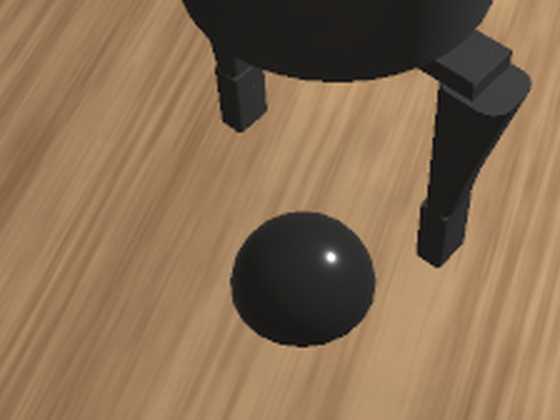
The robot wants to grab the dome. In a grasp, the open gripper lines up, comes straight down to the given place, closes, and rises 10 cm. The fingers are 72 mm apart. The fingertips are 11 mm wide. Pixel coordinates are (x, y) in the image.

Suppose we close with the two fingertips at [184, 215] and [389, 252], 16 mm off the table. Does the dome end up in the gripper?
No
